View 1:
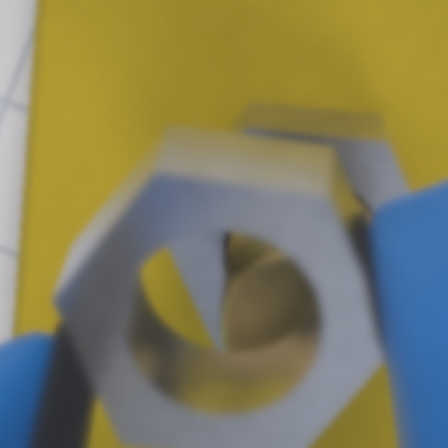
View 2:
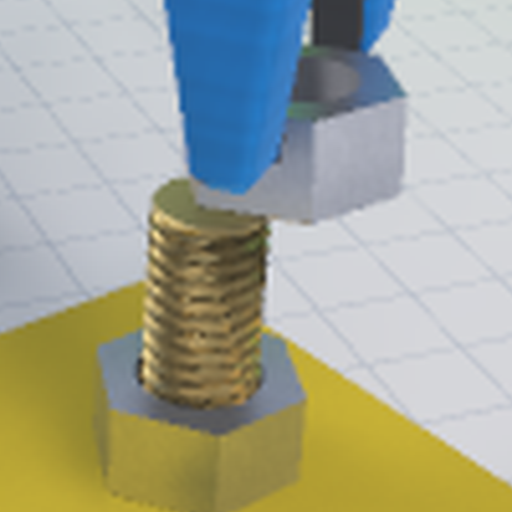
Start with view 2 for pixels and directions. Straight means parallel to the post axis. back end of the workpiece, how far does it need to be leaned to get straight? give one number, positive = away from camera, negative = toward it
-5°
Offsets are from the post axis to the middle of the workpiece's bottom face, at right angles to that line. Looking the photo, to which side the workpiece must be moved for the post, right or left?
Left
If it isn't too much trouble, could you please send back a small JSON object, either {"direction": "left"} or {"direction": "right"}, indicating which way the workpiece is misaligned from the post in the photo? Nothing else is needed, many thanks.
{"direction": "right"}
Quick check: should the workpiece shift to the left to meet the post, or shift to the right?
It should shift to the left.
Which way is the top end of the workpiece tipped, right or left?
It's tipped left.
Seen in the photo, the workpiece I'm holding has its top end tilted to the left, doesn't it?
Yes
